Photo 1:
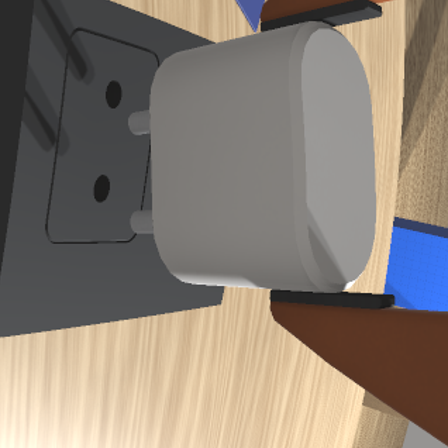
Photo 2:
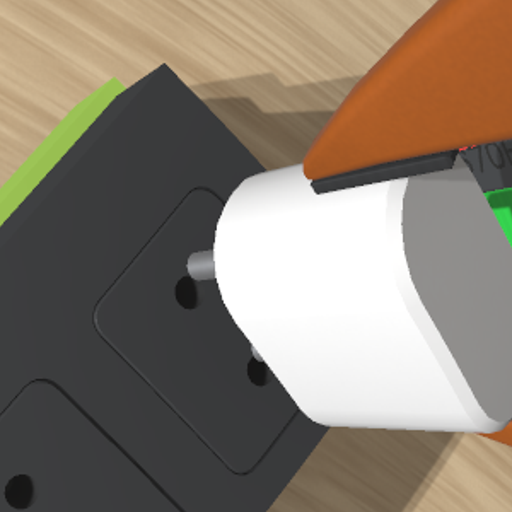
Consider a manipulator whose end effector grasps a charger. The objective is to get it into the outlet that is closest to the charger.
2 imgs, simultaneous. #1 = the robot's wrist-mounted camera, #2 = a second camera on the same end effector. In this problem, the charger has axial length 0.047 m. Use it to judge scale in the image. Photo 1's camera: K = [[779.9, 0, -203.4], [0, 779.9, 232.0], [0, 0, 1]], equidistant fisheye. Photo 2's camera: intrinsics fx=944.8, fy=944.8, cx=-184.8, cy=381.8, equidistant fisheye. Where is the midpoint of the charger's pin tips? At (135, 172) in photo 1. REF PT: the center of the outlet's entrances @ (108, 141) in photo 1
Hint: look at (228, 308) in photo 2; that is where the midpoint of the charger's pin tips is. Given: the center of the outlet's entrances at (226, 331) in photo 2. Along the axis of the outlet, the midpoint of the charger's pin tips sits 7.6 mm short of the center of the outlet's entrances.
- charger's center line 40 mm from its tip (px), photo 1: (306, 158)
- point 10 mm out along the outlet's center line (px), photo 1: (149, 147)
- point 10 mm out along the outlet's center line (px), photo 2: (255, 330)
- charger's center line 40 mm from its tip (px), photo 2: (434, 290)
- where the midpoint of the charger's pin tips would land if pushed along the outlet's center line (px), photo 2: (206, 310)
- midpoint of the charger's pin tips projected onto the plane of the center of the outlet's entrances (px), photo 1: (104, 167)
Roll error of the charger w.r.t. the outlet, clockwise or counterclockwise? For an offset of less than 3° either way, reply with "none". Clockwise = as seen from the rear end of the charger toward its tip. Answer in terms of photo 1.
none
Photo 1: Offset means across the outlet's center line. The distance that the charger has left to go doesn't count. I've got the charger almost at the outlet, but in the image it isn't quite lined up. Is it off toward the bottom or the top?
bottom
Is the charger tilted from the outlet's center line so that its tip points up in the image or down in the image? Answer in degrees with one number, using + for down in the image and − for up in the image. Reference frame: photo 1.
11
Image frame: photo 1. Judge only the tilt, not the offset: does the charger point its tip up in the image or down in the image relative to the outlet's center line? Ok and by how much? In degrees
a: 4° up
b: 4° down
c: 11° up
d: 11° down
d
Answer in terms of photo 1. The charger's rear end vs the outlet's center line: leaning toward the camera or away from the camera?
toward
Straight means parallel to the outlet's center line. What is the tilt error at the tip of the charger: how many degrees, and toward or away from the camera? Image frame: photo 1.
13° away from the camera
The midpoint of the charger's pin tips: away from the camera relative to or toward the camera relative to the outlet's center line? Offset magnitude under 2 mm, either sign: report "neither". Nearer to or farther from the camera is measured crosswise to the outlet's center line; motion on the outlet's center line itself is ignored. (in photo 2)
toward
